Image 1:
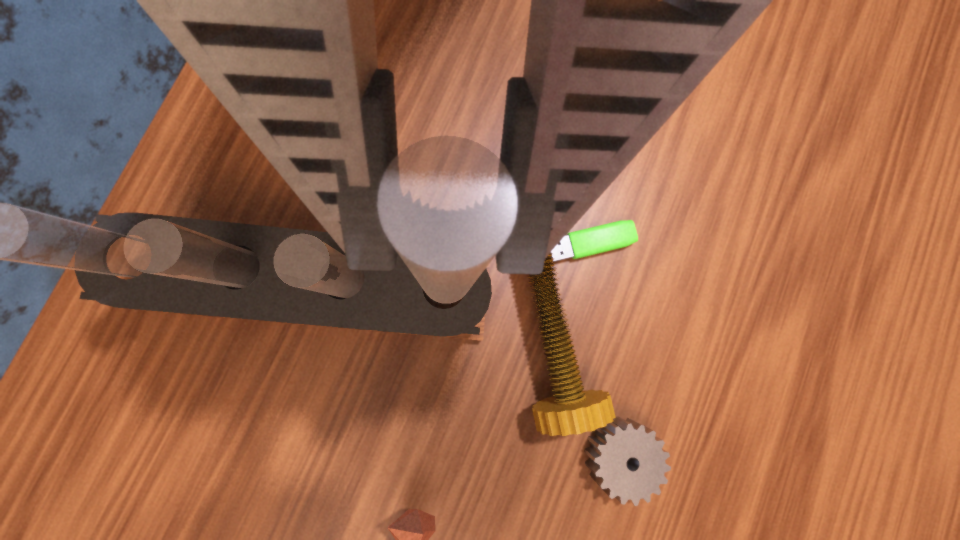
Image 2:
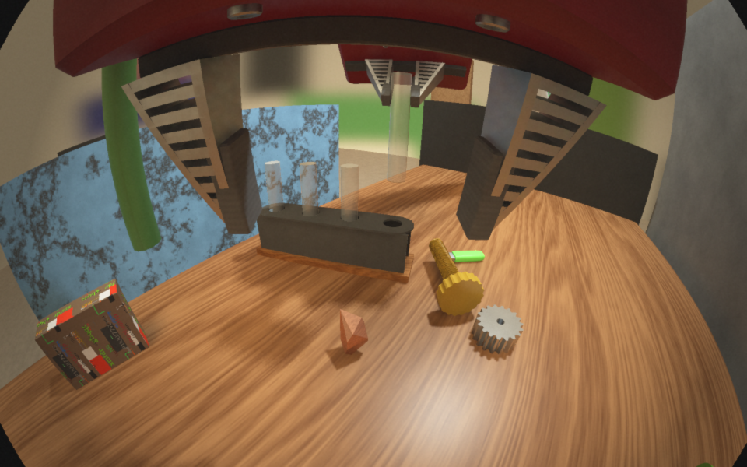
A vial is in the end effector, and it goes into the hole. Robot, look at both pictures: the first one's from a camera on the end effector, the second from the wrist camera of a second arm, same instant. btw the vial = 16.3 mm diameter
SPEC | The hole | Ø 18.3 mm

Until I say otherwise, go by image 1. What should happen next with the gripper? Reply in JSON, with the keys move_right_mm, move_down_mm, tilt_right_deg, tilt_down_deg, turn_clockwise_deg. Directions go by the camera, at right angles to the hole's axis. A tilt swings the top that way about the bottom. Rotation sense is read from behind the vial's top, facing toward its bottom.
{"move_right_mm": -0.8, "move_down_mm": -0.4, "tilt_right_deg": 0, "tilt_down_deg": 0, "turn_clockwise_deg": 0}

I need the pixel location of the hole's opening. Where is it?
(444, 287)

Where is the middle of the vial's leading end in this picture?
(446, 279)

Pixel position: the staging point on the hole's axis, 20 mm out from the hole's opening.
(444, 283)

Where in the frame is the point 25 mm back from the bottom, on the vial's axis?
(446, 270)

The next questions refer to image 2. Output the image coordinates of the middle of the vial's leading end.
(396, 180)

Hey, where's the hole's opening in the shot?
(392, 223)

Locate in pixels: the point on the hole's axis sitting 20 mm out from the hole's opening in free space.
(393, 203)

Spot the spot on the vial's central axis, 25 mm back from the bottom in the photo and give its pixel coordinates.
(397, 152)

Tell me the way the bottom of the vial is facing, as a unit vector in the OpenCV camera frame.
[-0.04, 0.89, 0.46]

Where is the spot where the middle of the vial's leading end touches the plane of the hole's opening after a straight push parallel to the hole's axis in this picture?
(393, 223)

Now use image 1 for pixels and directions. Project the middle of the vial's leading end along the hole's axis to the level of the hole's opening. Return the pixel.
(446, 288)

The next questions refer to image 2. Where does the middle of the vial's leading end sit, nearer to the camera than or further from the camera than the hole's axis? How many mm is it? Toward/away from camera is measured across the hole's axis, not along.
nearer, 1 mm
